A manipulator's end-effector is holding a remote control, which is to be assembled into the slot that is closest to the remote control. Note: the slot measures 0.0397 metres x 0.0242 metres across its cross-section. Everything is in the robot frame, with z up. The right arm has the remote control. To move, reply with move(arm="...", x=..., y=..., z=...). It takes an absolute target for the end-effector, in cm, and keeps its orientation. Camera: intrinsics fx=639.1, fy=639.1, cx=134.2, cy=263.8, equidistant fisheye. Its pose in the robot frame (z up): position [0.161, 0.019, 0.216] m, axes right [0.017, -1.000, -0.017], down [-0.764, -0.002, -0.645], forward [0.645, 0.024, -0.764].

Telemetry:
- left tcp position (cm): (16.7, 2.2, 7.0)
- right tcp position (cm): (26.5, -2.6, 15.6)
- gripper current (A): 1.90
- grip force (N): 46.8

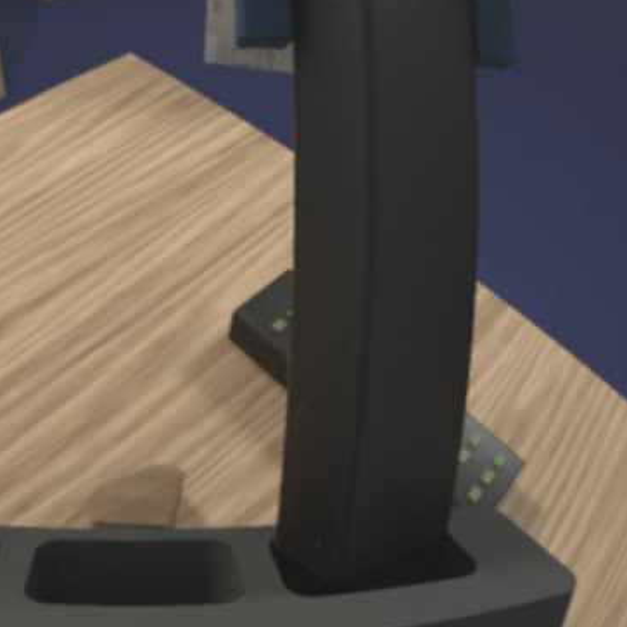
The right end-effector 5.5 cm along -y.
move(arm="right", x=26.5, y=-8.1, z=15.6)
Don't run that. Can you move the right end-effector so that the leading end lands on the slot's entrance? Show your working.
Now at (26.5, -2.6, 15.6)
Move by (-0.4, 0.0, 0.3)
x: 26.5 - 0.4 = 26.1
y: -2.6 + 0.0 = -2.6
z: 15.6 + 0.3 = 15.9
Final answer: move(arm="right", x=26.1, y=-2.6, z=15.9)
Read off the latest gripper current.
1.90 A
